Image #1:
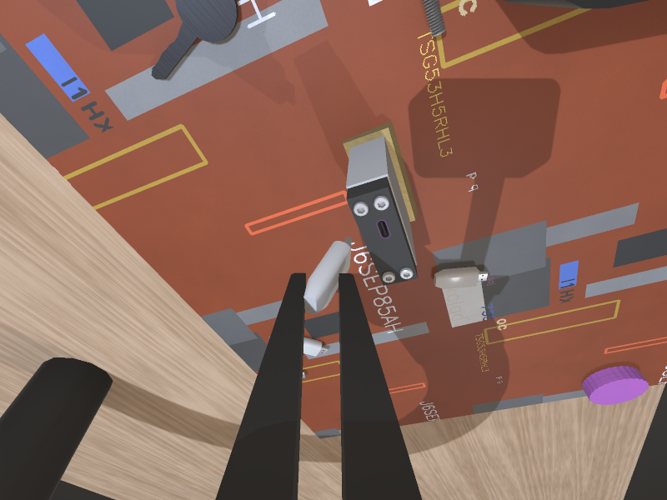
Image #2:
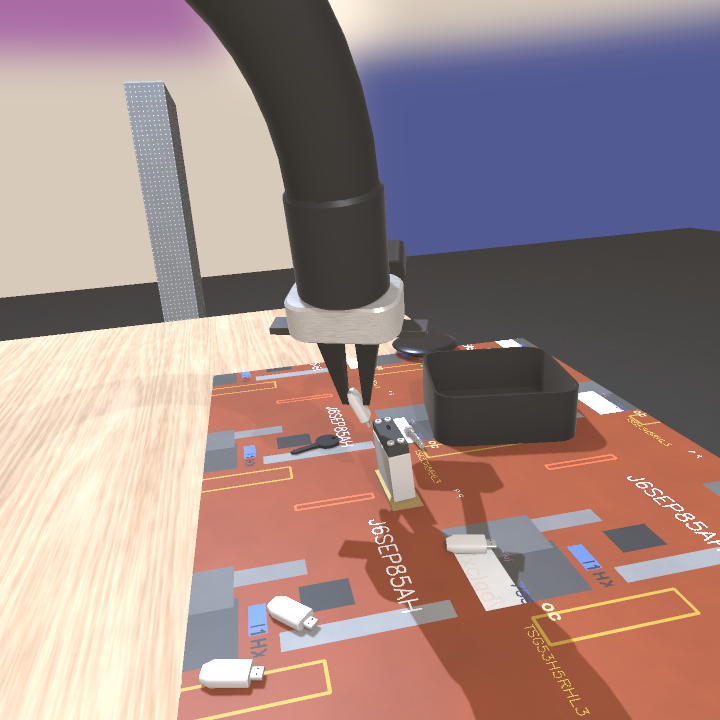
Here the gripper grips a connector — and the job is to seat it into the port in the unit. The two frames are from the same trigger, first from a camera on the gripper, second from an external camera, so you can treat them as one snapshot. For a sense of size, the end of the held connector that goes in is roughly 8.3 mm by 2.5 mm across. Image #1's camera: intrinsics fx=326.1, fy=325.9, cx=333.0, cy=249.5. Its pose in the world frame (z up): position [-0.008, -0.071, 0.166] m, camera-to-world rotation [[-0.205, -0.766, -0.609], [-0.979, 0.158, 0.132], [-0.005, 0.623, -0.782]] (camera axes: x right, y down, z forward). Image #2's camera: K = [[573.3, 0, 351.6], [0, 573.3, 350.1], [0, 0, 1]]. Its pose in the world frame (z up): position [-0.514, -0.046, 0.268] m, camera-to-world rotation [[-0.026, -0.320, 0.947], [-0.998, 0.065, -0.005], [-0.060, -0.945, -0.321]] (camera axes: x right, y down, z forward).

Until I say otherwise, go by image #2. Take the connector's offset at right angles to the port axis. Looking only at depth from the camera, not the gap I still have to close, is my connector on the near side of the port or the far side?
It's on the near side.
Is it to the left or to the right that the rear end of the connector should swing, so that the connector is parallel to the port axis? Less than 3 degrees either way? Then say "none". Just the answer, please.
Right
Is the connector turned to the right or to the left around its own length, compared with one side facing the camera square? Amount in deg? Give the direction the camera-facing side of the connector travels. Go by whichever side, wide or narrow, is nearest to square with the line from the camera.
Unclear from this view: somewhere between 39 degrees left and 7 degrees right. I'd look again from closer, or from another side.
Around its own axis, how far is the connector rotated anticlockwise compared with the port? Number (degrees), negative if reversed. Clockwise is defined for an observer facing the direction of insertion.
-24
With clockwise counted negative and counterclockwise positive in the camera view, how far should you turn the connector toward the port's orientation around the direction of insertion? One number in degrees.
+24°
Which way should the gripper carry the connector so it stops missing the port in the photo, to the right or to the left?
It should carry it to the right.
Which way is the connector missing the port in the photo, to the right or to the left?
It's missing it to the left.
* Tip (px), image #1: (348, 244)
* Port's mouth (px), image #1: (383, 229)
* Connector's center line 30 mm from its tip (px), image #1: (315, 296)
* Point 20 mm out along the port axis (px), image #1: (385, 261)
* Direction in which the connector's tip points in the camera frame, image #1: [0.42, -0.63, 0.66]
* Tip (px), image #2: (370, 425)
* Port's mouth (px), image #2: (388, 427)
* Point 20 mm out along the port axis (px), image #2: (385, 405)
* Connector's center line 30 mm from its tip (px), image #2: (352, 395)
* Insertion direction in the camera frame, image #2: [0.14, 0.93, 0.33]
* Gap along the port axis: 5.3 mm
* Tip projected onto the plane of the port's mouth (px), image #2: (371, 430)
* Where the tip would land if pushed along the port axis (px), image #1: (349, 236)
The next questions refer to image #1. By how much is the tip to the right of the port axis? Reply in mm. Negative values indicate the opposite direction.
-14.2
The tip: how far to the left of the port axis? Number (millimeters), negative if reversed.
+14.2
